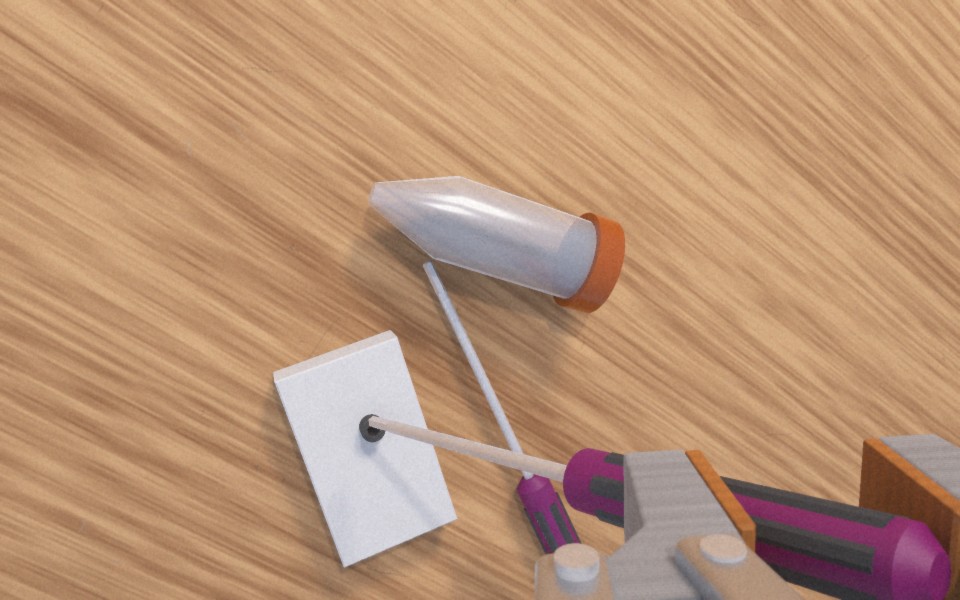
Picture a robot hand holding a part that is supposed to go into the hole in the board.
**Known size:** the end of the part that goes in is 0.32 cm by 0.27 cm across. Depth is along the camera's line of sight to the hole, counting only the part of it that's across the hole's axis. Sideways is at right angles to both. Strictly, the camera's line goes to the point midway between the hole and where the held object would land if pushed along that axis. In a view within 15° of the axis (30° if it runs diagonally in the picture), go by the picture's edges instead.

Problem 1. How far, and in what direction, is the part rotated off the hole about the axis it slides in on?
13 degrees clockwise
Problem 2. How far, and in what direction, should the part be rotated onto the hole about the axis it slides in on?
13 degrees counterclockwise
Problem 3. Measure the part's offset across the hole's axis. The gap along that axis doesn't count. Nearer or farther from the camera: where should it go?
farther
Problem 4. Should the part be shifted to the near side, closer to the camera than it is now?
No
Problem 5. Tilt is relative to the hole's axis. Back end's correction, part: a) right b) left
b
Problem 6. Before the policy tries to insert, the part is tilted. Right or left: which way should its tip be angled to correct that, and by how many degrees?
Right, 21 degrees
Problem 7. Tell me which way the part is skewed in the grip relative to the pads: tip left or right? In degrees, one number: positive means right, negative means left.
-34
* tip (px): (373, 421)
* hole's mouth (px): (373, 430)
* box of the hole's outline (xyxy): [367, 425, 379, 436]
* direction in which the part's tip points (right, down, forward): [-0.58, 0.01, 0.81]
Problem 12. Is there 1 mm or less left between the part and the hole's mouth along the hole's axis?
no
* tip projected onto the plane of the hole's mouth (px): (364, 404)
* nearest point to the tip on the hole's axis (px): (382, 449)
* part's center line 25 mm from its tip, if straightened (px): (389, 452)
